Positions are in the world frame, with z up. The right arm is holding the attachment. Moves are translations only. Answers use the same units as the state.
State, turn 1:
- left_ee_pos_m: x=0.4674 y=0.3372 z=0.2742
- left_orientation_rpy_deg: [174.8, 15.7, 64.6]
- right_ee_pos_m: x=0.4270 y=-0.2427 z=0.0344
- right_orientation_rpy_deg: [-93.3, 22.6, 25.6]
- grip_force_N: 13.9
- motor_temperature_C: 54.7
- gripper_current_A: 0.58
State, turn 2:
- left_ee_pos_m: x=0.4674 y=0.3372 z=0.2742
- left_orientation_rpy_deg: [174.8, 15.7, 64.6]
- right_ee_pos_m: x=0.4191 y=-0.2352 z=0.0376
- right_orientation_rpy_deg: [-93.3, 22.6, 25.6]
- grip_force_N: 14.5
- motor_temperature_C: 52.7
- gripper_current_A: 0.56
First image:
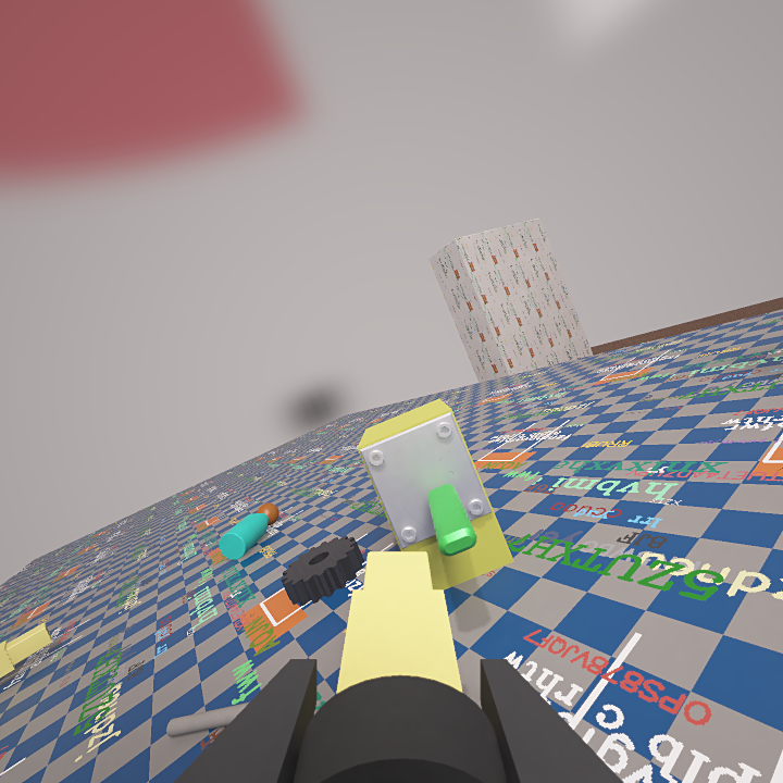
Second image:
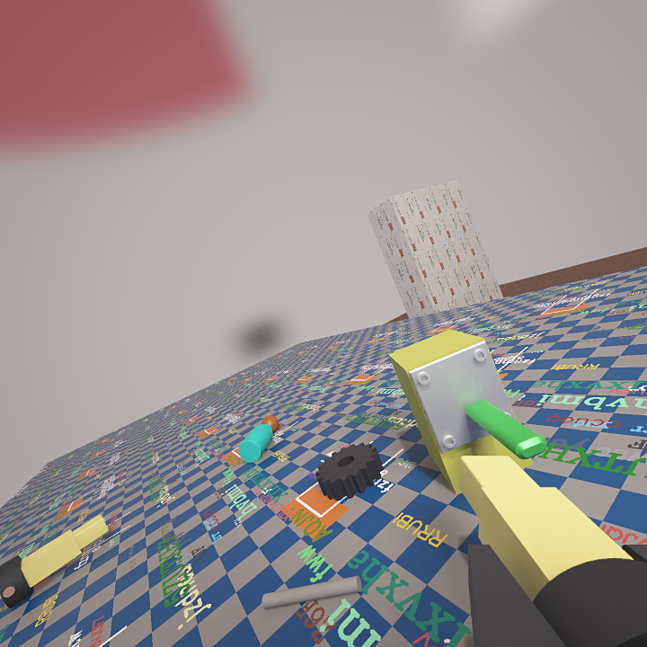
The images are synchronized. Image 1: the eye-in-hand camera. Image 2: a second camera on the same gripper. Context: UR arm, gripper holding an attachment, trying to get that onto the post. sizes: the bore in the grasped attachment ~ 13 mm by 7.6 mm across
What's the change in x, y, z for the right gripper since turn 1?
x=-0.0079 y=0.0075 z=0.0032

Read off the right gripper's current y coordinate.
-0.2352

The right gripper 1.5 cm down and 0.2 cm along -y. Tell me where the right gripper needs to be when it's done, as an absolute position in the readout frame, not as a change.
x=0.4191 y=-0.2372 z=0.0226
